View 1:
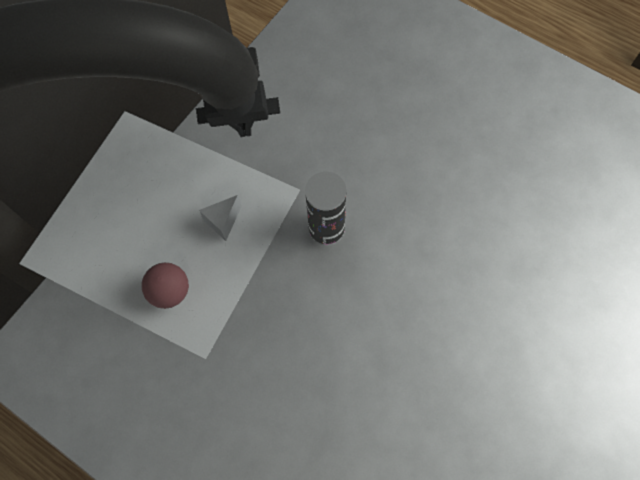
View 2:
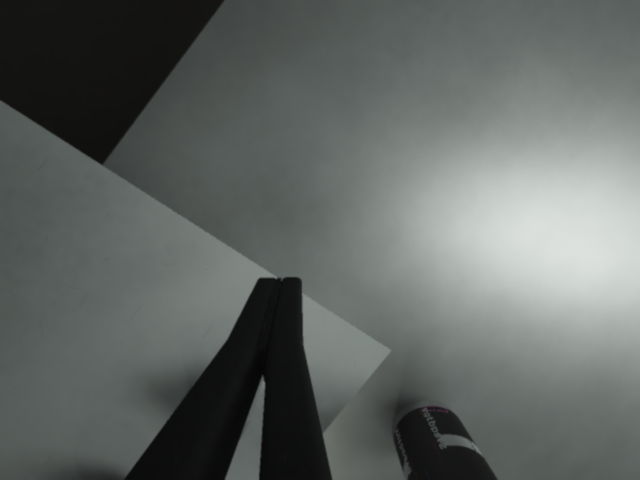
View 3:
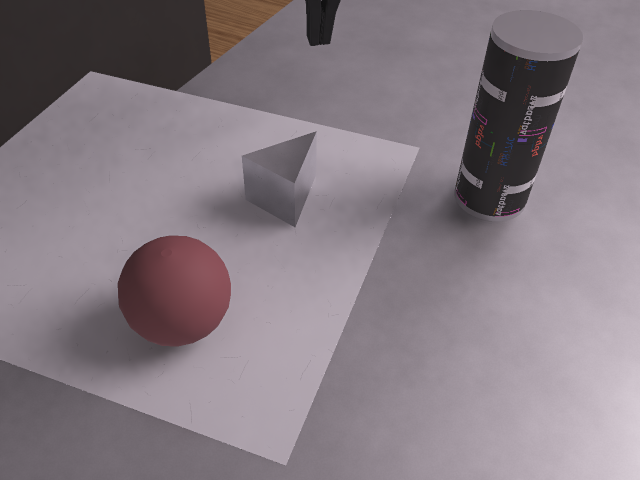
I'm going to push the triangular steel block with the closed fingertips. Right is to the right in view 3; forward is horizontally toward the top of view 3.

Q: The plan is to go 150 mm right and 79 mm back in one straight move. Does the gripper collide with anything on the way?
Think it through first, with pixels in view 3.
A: Path of the gripper's tip: (318, 38) to (528, 97)
Height above the table: 66 mm to 66 mm
After 135 mm, a finger hits the can at (509, 12).
Answer: Yes
